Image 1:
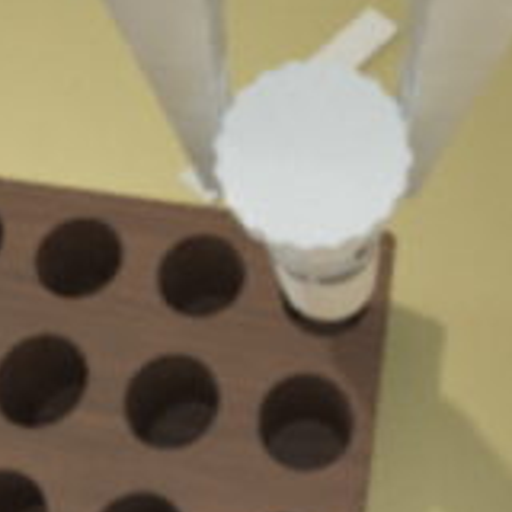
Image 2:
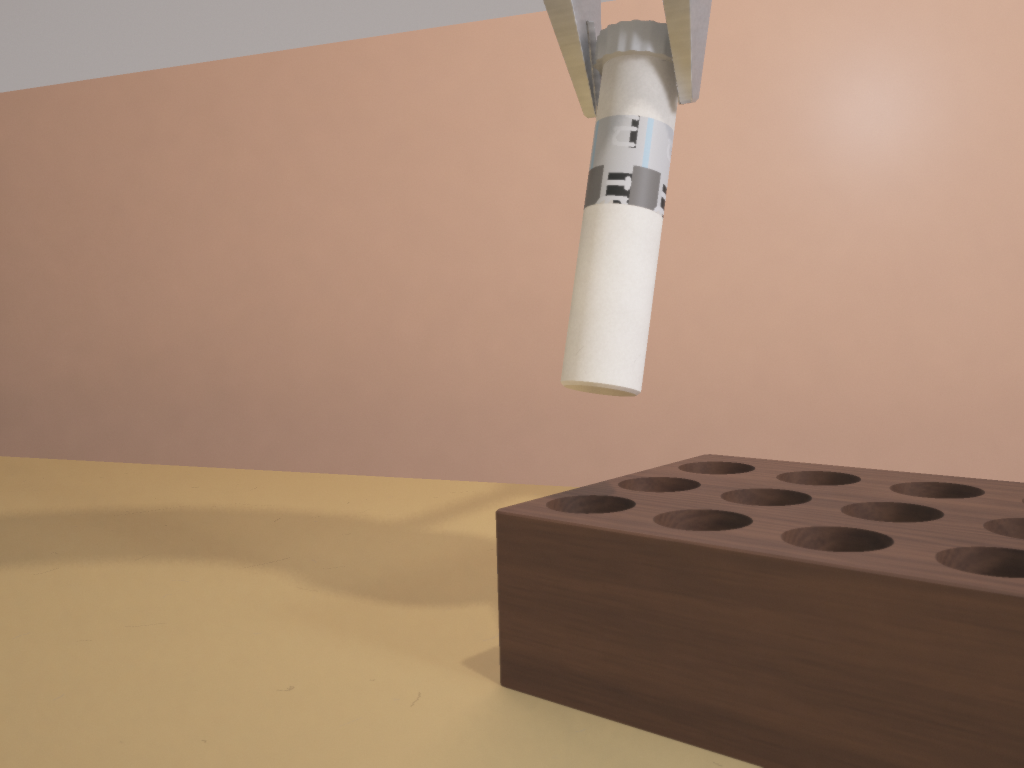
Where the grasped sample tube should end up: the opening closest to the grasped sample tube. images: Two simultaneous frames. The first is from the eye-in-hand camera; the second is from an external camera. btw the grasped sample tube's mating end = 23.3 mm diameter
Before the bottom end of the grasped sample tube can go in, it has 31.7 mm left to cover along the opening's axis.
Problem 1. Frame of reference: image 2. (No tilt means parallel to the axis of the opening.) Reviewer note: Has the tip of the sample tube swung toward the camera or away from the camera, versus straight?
The tip has swung 11° toward the camera.

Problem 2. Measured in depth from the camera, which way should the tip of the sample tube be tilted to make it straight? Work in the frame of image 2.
Away from the camera

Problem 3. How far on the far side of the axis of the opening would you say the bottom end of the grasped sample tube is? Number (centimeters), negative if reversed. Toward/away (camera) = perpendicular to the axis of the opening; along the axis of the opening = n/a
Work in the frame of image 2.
+0.67

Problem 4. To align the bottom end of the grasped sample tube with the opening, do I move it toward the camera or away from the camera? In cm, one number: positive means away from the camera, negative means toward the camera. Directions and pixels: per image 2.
-0.67

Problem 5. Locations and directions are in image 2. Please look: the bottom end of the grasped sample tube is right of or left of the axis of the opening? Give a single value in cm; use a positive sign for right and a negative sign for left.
+0.33

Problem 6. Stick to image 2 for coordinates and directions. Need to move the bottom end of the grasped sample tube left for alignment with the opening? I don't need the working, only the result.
Yes
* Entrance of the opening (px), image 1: (325, 293)
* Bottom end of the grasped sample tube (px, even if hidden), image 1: (328, 272)
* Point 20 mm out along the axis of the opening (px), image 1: (326, 264)
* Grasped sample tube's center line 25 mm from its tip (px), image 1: (326, 253)
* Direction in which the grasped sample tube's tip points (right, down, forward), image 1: [0.03, 0.34, 0.94]
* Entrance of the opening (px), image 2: (590, 504)
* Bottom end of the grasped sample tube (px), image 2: (600, 390)
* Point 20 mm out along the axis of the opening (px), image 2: (589, 434)
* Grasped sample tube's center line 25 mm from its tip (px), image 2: (611, 306)
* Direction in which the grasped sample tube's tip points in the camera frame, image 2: [-0.14, 0.99, -0.10]
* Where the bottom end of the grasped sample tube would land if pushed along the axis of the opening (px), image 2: (602, 499)
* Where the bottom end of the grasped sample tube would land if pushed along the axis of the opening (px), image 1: (326, 318)
